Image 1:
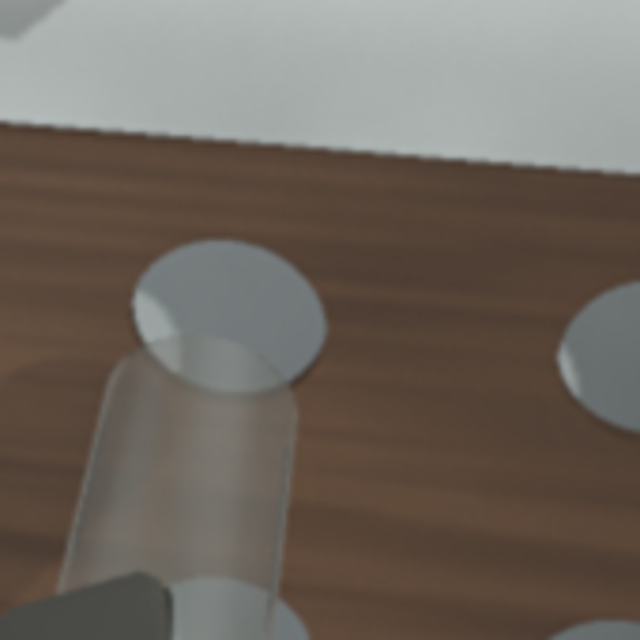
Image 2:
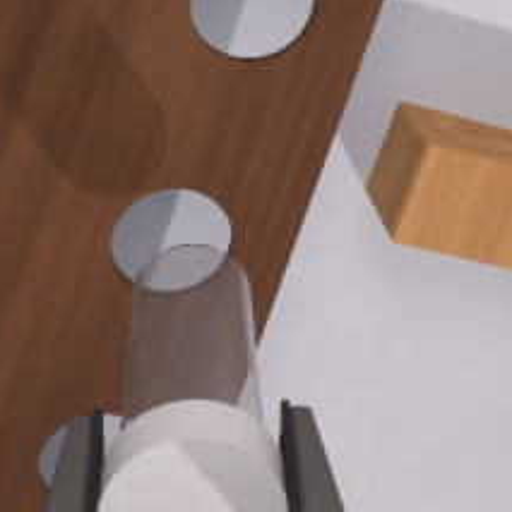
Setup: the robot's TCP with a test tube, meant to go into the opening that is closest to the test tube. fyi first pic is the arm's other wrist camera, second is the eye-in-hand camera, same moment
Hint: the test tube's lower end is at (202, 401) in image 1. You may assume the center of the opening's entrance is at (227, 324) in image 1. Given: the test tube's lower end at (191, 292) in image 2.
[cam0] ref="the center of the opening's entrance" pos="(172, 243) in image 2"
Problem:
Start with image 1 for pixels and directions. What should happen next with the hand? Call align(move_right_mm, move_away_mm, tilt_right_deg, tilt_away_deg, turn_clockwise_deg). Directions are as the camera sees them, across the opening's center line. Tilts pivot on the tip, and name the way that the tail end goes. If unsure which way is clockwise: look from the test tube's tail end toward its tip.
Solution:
align(0.6, 1.6, -3, -5, 0)
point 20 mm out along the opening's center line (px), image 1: (196, 455)
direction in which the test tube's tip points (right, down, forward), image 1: [0.09, -0.47, 0.88]
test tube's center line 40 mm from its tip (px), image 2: (192, 484)
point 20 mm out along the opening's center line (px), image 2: (183, 313)
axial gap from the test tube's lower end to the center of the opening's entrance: 14.4 mm
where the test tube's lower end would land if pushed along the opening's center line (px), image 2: (182, 244)
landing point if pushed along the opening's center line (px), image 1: (224, 310)
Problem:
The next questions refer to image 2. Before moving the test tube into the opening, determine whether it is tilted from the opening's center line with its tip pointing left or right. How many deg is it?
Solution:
right, 5°
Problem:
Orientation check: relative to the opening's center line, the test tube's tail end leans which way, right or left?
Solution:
left
